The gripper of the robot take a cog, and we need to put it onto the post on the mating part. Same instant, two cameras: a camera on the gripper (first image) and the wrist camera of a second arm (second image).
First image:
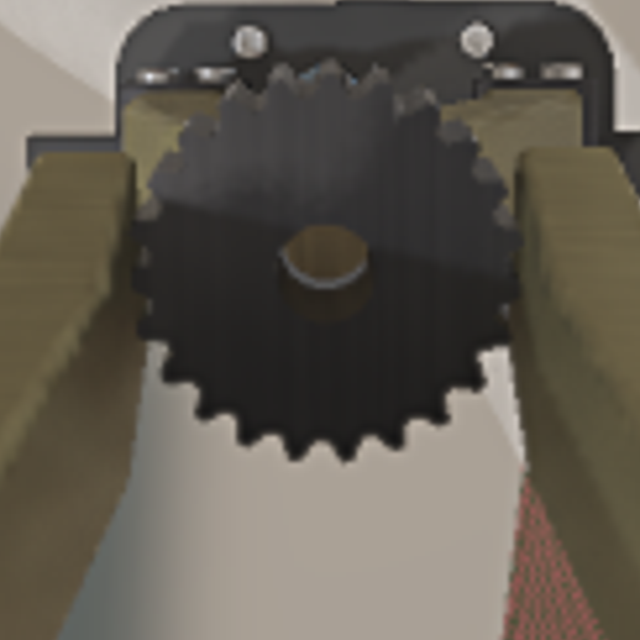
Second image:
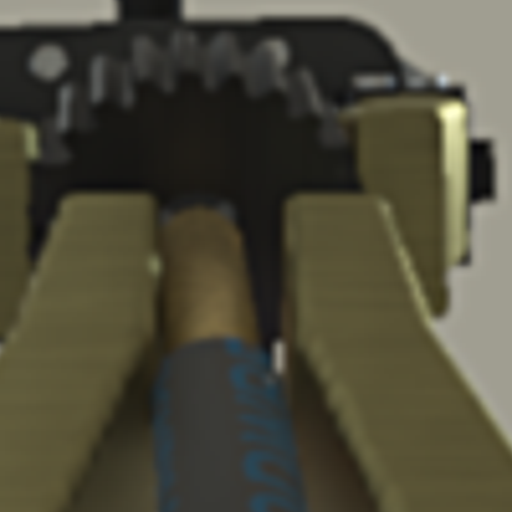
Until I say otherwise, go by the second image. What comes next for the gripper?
It's lined up and straight, so slide it straight on.
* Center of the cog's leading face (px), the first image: (325, 243)
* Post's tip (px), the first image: (326, 238)
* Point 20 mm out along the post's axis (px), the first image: (326, 295)
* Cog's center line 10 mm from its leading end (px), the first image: (325, 271)
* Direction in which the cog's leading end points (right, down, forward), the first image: [0.02, -0.16, 0.99]
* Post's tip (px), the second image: (198, 247)
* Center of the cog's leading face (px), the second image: (197, 232)
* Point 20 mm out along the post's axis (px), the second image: (187, 157)
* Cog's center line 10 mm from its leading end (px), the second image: (191, 186)
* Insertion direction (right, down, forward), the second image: [0.06, 0.40, -0.91]
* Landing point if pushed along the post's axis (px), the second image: (199, 246)
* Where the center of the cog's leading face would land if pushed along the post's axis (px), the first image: (325, 236)
